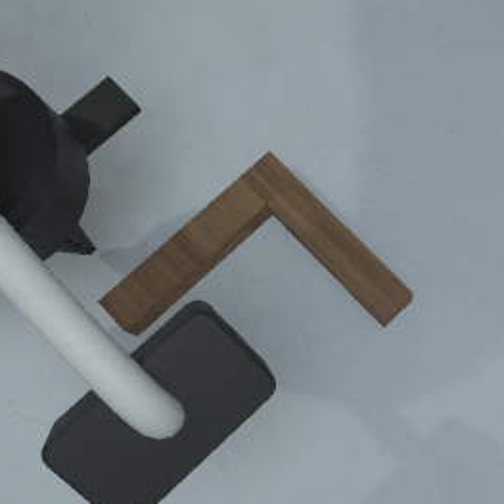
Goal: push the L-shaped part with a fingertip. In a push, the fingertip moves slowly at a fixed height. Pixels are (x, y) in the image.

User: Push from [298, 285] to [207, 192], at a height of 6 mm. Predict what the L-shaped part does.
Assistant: It slides along with almost no turn.
